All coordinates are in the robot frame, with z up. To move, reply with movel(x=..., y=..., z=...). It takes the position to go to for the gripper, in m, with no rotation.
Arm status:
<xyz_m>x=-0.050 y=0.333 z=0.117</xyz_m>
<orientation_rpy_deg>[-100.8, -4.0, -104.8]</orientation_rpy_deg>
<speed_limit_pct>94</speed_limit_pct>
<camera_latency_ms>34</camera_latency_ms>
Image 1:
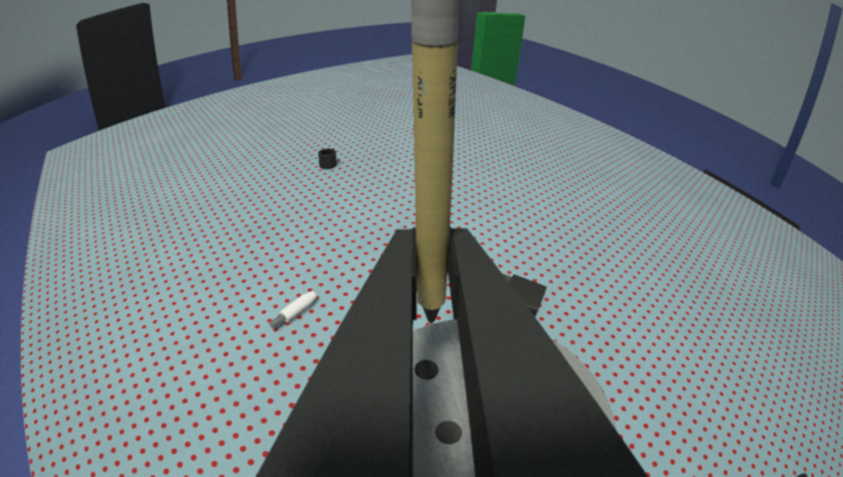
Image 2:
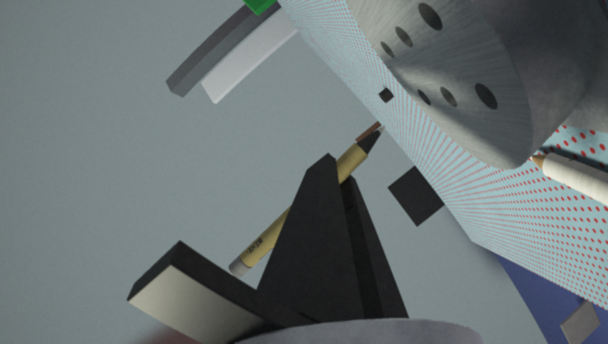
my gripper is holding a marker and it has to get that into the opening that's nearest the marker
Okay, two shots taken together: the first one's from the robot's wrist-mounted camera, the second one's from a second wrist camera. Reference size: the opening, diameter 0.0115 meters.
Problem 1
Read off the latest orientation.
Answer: [-100.8, -4.0, -104.8]
